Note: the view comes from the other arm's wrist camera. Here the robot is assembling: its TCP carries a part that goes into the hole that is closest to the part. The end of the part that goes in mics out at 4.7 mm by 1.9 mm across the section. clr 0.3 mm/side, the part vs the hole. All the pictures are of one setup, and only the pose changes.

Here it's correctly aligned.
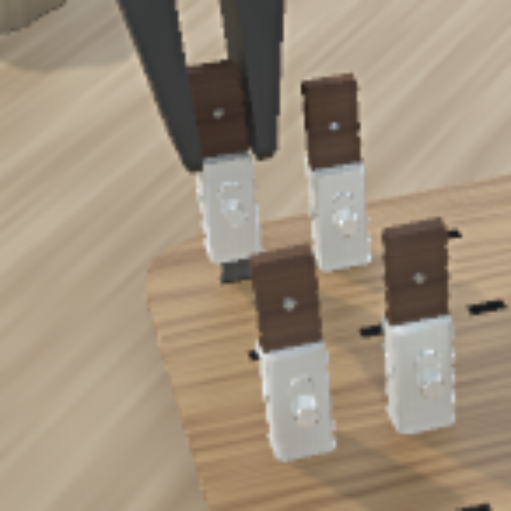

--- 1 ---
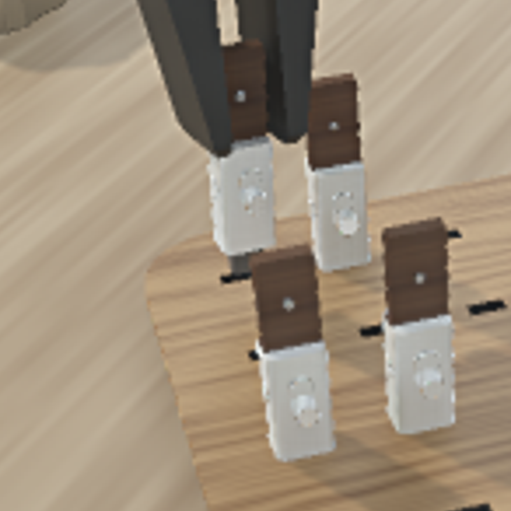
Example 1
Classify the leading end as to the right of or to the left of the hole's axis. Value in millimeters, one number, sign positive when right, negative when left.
1.4

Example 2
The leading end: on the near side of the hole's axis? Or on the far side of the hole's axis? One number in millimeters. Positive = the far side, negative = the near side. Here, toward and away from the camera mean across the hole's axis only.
-5.8
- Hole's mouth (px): (238, 276)
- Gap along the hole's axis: 4.8 mm

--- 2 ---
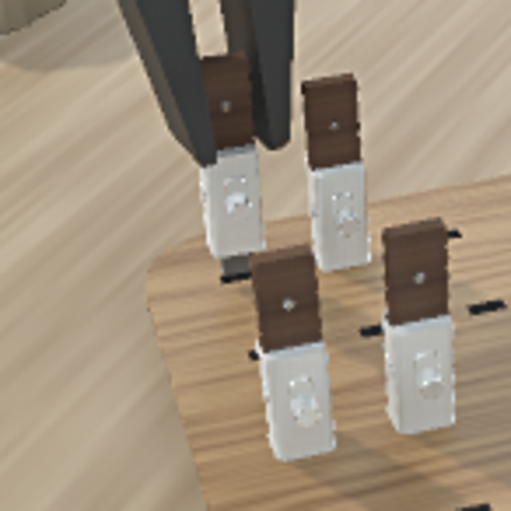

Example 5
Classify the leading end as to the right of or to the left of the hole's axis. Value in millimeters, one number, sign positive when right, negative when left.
0.1

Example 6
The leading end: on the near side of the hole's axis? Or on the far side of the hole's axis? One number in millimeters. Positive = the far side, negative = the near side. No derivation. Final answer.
-1.3
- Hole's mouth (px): (238, 276)
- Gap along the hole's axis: 2.0 mm
